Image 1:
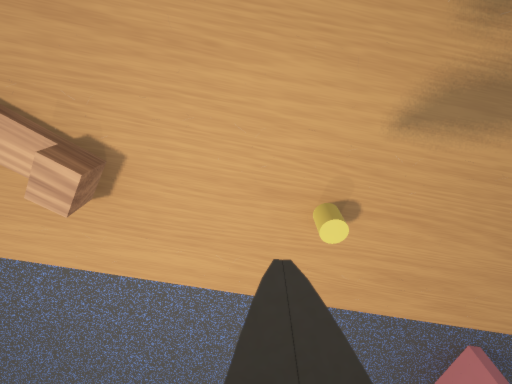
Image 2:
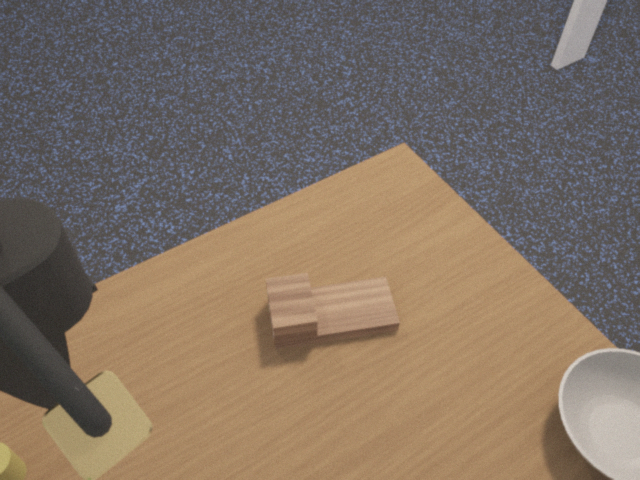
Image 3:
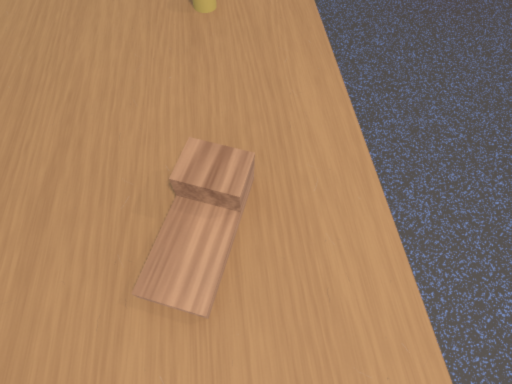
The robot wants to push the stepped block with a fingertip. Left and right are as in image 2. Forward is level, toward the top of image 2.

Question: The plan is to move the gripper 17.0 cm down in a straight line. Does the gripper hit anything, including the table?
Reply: No.
